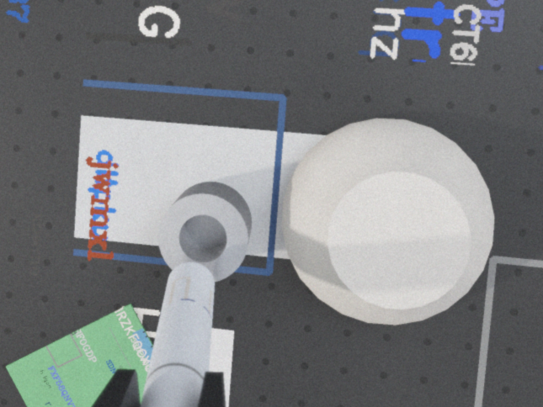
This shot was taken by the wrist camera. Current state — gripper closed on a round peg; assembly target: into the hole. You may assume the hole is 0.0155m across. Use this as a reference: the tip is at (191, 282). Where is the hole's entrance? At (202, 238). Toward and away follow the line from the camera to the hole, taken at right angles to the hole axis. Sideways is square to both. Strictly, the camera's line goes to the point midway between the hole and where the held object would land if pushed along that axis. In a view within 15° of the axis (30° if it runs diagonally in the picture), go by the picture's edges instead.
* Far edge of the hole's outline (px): (193, 260)
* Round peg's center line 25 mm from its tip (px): (185, 324)
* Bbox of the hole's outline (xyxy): [179, 214, 226, 262]
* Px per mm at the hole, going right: 3.1
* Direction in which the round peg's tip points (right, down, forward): [0.03, -0.20, 0.98]
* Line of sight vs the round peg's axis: 26°
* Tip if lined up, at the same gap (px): (199, 245)
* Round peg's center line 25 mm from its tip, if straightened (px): (178, 312)
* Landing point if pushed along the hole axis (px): (195, 273)

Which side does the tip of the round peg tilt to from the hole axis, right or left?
Left

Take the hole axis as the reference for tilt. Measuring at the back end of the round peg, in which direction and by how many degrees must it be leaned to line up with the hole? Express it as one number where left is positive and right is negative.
+7°

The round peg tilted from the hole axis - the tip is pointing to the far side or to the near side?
Near side

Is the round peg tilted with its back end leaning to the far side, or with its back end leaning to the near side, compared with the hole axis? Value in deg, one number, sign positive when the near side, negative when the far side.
-5

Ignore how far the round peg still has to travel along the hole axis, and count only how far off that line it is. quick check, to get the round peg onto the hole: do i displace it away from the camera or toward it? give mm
toward the camera, 11.6 mm

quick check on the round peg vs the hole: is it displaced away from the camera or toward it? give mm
away from the camera, 11.6 mm
